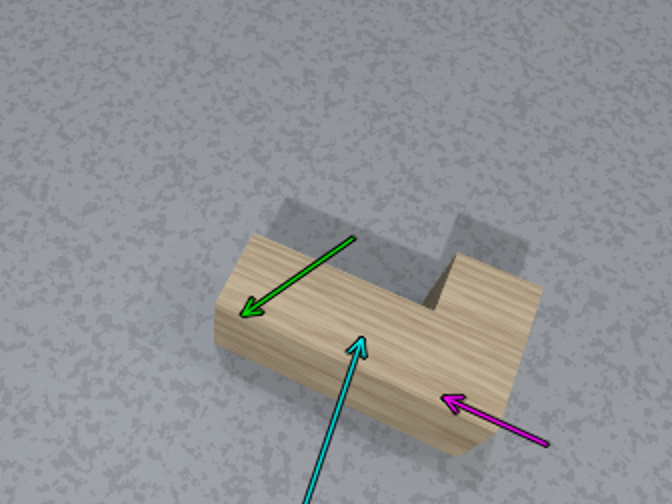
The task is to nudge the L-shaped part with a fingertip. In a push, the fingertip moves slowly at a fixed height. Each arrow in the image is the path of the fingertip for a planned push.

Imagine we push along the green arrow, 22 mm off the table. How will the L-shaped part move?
It slides, and turns counterclockwise by about 25° (seen from above).
